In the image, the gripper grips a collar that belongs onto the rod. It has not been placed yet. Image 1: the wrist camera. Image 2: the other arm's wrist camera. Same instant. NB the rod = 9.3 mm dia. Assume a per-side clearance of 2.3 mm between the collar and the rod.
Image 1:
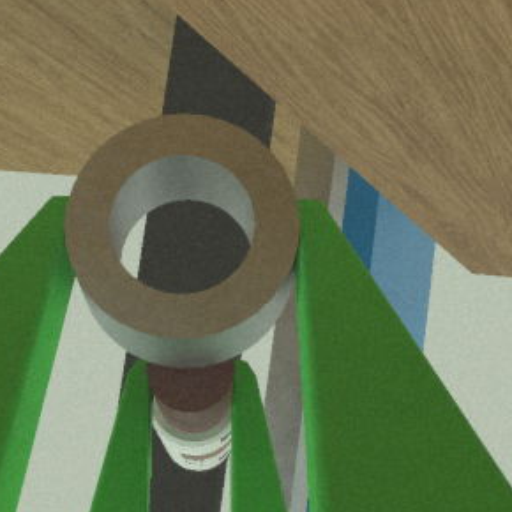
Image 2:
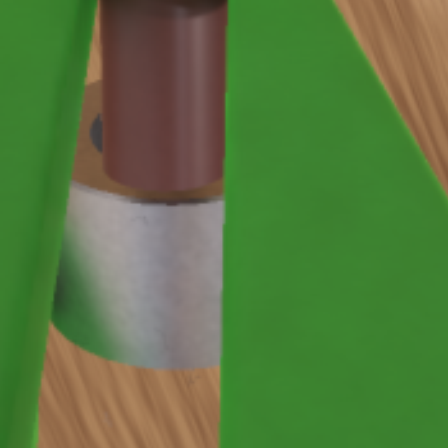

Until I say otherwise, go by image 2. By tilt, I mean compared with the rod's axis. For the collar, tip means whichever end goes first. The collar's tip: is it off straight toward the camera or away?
Toward, by 5°.
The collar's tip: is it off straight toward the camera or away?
Toward, by 5°.
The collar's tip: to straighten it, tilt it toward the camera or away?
Away, by 5°.
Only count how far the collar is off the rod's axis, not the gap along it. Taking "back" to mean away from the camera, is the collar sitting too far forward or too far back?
too far back
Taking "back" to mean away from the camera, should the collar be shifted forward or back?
forward
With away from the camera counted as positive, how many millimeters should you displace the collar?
-10.8 mm
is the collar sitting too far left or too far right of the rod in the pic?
too far right
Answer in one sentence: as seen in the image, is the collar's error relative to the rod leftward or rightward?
Its error is rightward.
